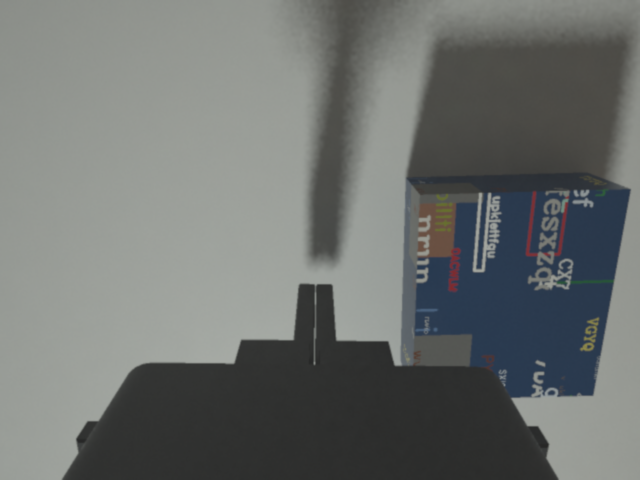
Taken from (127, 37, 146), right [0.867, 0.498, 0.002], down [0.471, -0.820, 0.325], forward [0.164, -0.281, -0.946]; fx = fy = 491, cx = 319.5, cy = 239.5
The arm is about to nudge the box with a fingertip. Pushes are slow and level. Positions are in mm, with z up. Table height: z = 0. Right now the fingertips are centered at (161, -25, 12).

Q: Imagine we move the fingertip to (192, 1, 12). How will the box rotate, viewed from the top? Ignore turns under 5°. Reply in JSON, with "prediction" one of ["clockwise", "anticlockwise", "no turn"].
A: {"prediction": "no turn"}

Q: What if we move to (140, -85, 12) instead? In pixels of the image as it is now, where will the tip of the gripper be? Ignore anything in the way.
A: (170, 427)

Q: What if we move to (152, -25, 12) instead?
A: (287, 301)

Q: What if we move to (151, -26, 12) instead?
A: (284, 302)

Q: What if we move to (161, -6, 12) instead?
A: (347, 266)

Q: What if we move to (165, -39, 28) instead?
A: (301, 385)
